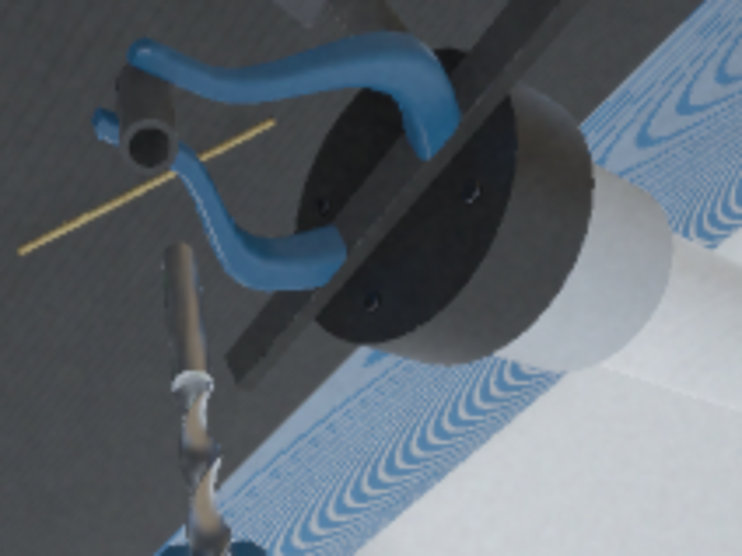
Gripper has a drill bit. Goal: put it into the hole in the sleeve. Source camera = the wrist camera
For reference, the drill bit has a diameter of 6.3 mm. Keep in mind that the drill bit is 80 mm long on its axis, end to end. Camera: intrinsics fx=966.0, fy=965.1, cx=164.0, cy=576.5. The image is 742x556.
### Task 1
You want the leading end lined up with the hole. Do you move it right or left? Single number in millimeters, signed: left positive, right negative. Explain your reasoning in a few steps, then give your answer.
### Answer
Leading end at [178, 256], hole at [149, 147]
Gap along the axis ≈ 26.9 mm
Pushed straight in, it lands at [168, 173]
Its miss has a component of 16.0 px right
Scale that way ≈ 5.19 px/mm
Offset = 16.0 / 5.19 = 3.1 mm
Answer: +3.1

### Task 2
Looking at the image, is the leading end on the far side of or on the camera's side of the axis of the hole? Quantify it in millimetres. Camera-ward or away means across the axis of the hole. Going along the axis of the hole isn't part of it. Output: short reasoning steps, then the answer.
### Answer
Leading end at [178, 256], hole at [149, 147]
Gap along the axis ≈ 26.9 mm
Pushed straight in, it lands at [168, 173]
Its miss has a component of 27.8 px away from the camera
Scale that way ≈ 4.86 px/mm
Offset = 27.8 / 4.86 = 5.7 mm
Answer: far side, 5.7 mm

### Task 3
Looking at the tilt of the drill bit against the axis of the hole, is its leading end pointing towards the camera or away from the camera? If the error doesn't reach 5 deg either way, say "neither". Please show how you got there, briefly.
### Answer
If it were straight, the drill bit would be seen about 36° from end-on
It's seen about 33° from end-on
Its rear end leans 36 - 33 = 3° towards the camera, so its leading end points away from the camera
Answer: neither

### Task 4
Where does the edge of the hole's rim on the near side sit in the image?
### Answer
[147, 127]

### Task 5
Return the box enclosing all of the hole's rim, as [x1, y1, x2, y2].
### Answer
[128, 127, 170, 167]

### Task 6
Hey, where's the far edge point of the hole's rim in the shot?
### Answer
[151, 167]

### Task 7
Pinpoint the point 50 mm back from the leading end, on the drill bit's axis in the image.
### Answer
[200, 452]

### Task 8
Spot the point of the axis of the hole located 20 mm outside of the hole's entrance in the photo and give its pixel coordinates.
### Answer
[155, 208]

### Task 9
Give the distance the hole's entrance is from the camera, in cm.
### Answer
20.1 cm

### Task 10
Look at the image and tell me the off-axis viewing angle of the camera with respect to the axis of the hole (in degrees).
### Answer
30 deg
